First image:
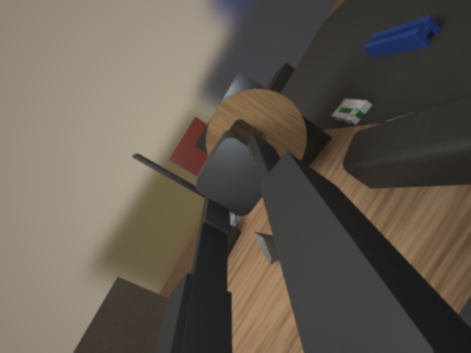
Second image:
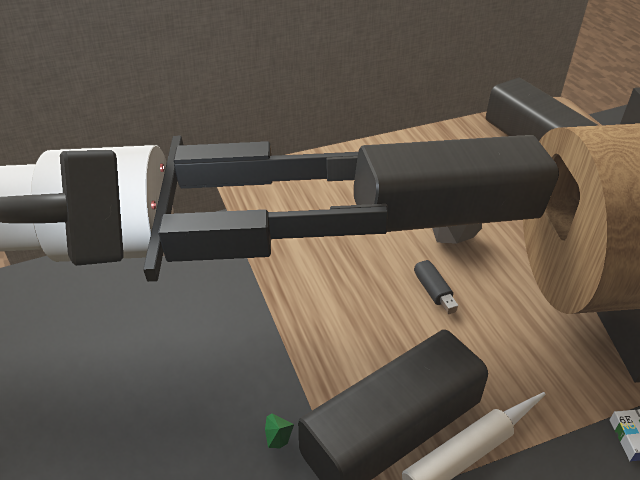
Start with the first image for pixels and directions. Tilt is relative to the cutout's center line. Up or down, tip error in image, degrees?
Down 8°

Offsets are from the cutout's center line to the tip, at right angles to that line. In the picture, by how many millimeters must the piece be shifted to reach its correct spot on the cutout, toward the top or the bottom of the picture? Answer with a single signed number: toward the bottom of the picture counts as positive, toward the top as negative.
-9.4 mm

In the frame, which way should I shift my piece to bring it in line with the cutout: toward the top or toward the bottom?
top

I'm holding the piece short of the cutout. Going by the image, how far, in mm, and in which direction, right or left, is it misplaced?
13.0 mm, left
